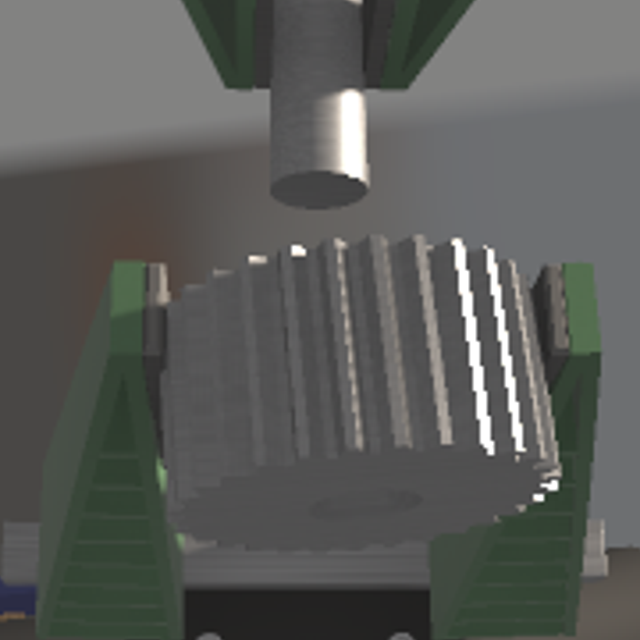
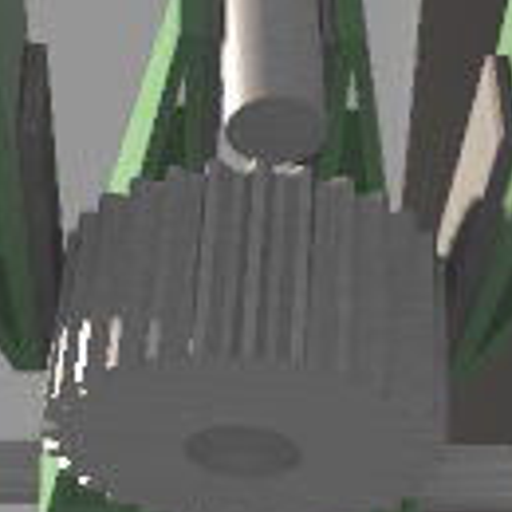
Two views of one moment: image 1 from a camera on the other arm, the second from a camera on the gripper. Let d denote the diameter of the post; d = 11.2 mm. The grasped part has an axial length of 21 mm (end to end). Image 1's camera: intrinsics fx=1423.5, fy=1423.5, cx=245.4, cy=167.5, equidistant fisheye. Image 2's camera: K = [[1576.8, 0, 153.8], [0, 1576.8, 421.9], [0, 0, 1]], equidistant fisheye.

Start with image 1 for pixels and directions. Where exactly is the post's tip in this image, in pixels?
[318, 190]

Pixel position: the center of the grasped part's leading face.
[344, 317]

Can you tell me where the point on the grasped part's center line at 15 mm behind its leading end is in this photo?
[359, 450]

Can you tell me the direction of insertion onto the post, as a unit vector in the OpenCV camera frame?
[0.01, -0.91, 0.41]

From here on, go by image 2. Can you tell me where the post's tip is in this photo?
[275, 131]

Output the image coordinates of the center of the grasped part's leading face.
[255, 273]

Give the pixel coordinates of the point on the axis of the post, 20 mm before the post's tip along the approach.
[282, 278]

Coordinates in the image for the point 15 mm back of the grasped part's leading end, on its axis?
[246, 399]

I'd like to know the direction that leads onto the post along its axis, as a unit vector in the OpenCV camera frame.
[0.01, -0.85, 0.52]

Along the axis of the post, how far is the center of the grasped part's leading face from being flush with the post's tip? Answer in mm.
16.5 mm

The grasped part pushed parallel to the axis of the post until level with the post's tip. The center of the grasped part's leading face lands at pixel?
[252, 154]

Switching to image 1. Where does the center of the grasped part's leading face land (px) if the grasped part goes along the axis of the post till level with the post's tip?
[342, 177]

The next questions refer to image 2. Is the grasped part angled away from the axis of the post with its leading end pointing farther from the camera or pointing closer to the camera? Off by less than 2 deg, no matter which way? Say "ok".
Closer

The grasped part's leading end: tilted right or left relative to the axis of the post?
Right

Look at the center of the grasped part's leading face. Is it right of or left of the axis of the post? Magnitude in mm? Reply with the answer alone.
2.7 mm left

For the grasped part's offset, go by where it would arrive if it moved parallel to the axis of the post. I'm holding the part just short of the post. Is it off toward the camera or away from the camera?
It's off away from the camera.

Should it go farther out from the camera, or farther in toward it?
Farther in toward the camera, 3.7 mm.
